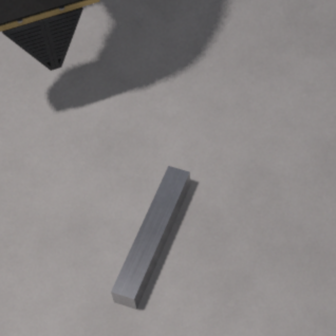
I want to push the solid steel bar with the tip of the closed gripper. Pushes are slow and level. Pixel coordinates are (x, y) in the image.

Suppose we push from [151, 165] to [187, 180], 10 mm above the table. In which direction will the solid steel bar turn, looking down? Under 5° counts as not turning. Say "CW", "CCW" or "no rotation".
CW
